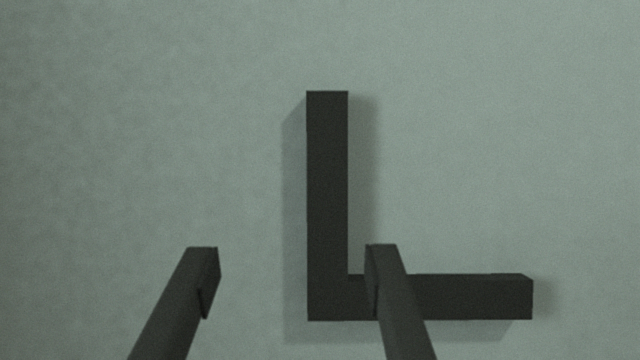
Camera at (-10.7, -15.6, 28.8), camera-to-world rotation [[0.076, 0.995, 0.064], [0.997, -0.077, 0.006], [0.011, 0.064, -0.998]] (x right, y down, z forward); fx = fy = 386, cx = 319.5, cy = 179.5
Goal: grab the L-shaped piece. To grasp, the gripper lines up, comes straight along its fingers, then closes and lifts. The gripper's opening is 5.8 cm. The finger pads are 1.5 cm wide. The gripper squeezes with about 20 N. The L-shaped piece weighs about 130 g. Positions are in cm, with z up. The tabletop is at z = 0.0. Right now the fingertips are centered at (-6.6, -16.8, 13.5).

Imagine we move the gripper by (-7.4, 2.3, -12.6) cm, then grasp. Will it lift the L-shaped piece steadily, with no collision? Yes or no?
Yes
